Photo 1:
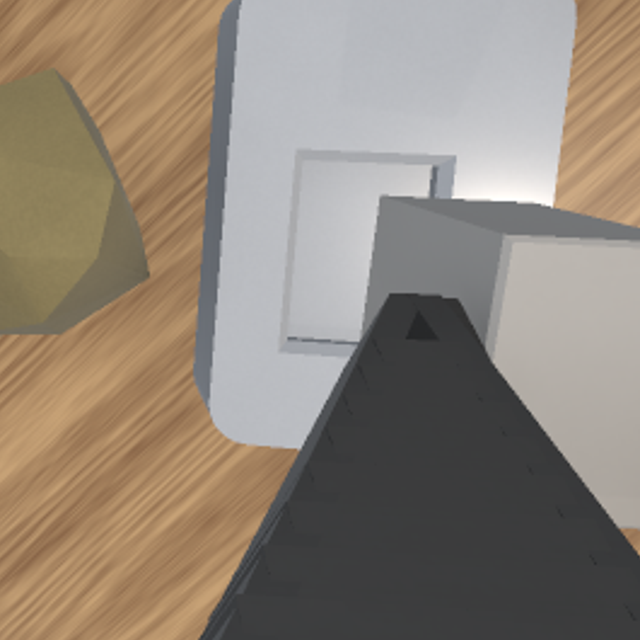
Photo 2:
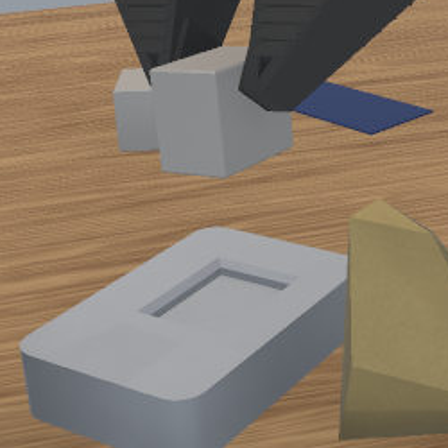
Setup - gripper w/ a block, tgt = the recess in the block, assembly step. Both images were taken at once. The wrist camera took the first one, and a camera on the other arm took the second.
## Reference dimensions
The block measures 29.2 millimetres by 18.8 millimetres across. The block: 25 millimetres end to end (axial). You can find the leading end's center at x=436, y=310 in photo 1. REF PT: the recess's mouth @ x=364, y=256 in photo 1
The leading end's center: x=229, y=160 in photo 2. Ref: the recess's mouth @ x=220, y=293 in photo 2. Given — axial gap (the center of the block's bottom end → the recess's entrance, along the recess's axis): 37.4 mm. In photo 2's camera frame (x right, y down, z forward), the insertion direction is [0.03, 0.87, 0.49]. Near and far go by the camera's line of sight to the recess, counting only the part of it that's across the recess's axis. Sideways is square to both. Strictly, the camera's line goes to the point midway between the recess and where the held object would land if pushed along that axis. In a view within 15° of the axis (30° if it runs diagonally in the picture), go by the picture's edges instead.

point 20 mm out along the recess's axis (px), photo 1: x=415, y=279
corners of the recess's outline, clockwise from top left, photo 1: x=306, y=160, x=443, y=166, x=423, y=352, x=289, y=343
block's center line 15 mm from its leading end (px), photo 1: x=515, y=352
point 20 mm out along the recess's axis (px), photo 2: x=215, y=223
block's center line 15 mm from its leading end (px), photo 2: x=223, y=98
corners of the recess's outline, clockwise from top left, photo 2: x=147, y=310, x=220, y=261, x=290, y=278, x=219, y=330
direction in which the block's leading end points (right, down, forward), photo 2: [0.08, 0.91, 0.40]
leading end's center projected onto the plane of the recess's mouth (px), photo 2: x=236, y=296
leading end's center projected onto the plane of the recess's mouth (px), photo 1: x=336, y=259

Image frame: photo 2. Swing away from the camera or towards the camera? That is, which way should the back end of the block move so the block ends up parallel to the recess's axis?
towards

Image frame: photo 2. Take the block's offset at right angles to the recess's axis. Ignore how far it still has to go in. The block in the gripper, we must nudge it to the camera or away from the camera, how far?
Away from the camera, 2.2 mm.

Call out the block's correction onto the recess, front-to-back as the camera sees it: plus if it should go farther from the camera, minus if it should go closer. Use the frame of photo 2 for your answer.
+2.2 mm

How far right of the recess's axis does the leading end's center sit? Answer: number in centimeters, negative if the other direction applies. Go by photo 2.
0.43

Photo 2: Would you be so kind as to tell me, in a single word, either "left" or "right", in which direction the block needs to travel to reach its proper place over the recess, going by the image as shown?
left

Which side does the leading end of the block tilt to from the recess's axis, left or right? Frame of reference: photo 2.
right

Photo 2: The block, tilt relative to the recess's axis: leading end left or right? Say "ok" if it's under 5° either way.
ok

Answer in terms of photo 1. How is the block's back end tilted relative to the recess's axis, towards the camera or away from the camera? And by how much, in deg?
6° away

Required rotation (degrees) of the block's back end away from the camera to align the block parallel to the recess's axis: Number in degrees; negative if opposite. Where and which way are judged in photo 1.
-6
